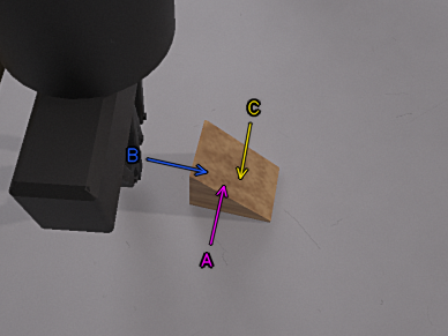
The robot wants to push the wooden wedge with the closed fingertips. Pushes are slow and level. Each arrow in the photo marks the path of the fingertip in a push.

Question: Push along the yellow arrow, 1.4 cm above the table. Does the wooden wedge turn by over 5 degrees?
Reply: Yes.
